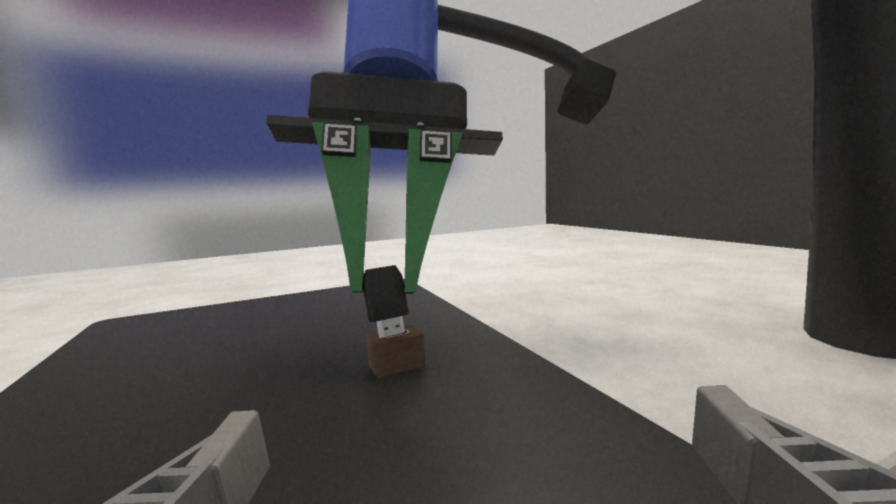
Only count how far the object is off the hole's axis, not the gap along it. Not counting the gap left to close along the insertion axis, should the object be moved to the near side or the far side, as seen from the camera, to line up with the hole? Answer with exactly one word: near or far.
far
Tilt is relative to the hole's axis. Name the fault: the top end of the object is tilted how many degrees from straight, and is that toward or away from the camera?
13 degrees away from the camera
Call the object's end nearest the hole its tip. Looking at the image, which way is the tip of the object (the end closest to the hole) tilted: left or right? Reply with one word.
right
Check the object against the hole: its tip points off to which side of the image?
Right
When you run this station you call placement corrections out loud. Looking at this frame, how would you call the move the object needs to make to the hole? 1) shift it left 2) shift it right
2
